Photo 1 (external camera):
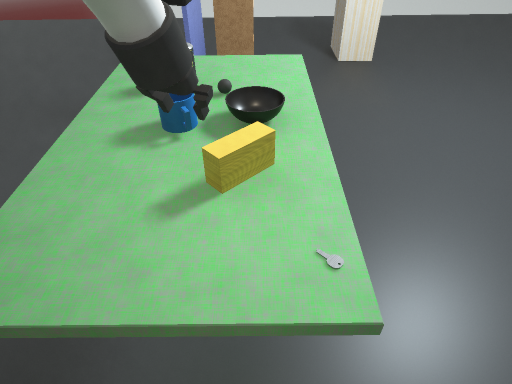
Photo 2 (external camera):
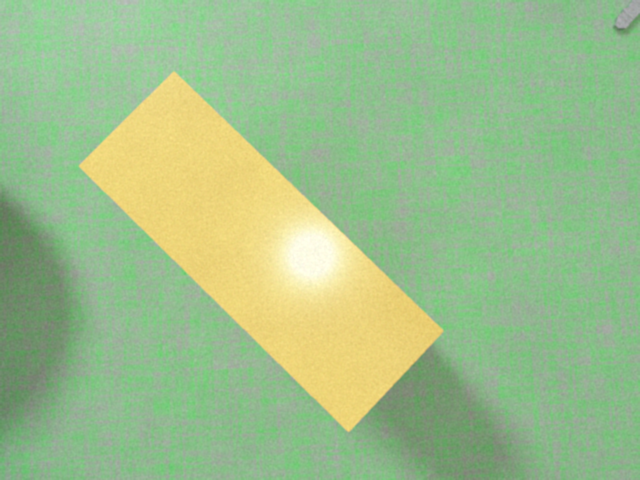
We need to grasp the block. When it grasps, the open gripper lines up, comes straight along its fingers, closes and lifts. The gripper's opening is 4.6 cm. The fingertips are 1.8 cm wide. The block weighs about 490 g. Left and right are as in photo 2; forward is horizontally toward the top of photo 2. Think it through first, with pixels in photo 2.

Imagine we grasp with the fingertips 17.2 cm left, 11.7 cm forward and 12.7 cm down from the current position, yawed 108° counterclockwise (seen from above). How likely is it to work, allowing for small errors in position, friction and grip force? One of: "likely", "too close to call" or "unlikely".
Open fingertips: (105, 87) and (224, 92)
Their height above the table: 7.6 cm
Way in: clear.
The fingers overlap it by 0.5 cm from their tips.
They meet a corner or a slope.
That's too steep for friction to hold.
Answer: unlikely
